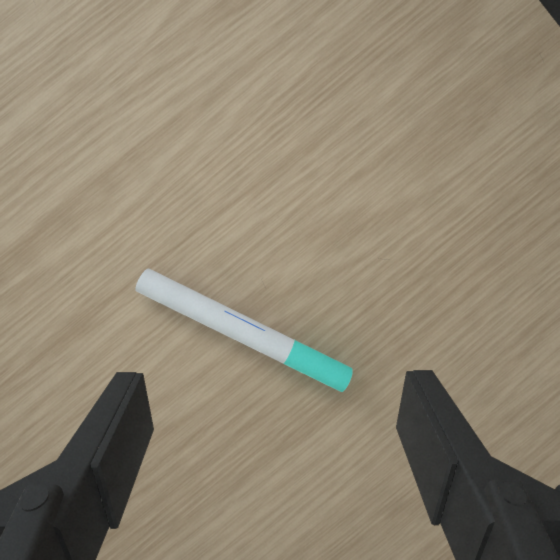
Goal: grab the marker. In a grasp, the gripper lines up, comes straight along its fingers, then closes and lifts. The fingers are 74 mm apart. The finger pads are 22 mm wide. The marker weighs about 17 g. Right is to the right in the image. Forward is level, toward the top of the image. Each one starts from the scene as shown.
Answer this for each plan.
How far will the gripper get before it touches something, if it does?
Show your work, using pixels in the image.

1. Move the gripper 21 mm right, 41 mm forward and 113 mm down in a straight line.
Path of the gripper's tip: (275, 400) to (310, 268)
Height above the table: 130 mm to 18 mm
Nothing is in the way.
Answer: All the way

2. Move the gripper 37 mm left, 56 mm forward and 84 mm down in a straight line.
Path of the gripper's tip: (275, 400) to (202, 238)
Height above the table: 130 mm to 46 mm
Nothing is in the way.
Answer: All the way
